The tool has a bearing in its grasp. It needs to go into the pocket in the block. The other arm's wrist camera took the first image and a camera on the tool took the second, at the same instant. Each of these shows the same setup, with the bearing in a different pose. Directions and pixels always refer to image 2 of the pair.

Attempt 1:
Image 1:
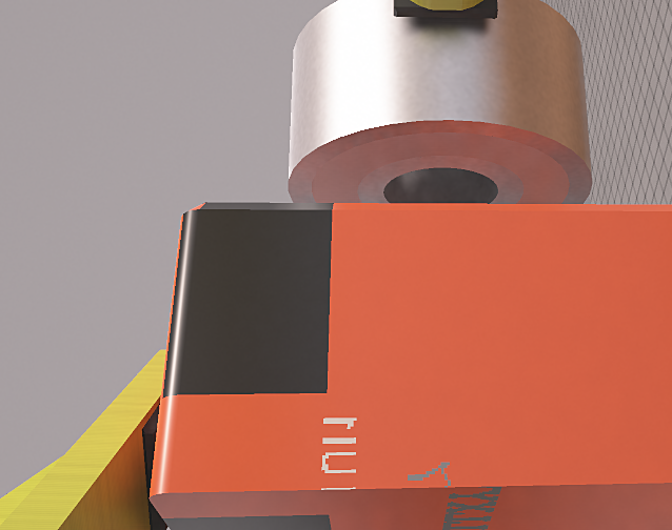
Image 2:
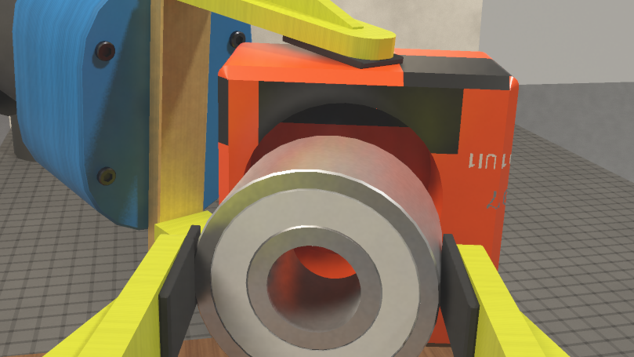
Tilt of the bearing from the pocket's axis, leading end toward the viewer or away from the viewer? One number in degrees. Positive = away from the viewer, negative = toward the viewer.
0
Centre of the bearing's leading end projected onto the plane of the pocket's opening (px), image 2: x=332, y=210
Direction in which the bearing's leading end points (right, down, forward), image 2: [0.15, -0.30, 0.94]

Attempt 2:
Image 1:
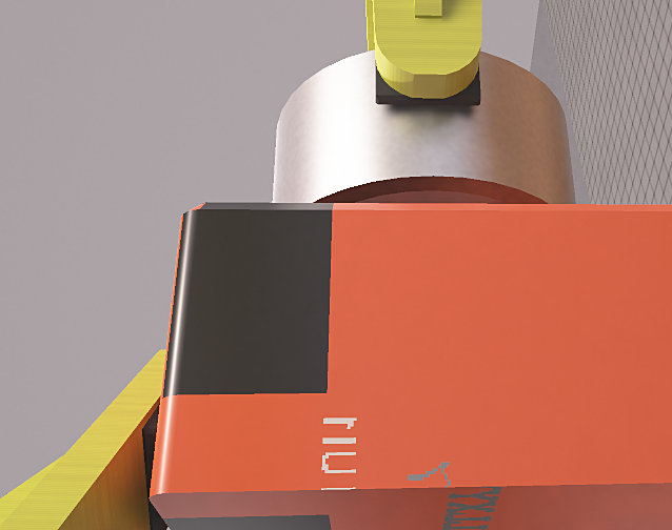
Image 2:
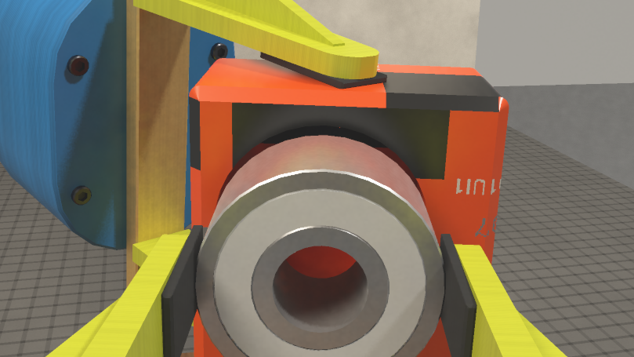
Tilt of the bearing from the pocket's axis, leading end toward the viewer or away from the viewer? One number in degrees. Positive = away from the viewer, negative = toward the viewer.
0
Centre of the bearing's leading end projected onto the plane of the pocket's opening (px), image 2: x=321, y=229
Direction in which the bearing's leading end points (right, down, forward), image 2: [-0.01, -0.30, 0.95]
